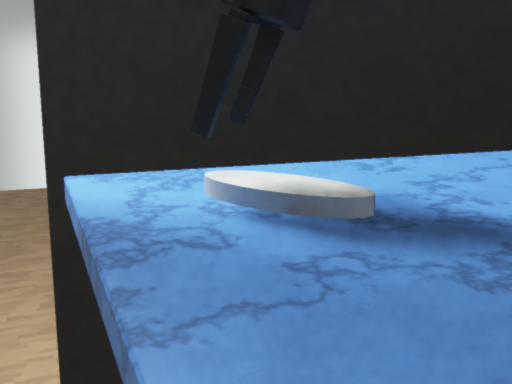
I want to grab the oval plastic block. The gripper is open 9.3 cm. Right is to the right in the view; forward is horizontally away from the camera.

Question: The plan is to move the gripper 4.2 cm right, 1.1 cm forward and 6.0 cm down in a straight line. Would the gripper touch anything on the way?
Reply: Yes
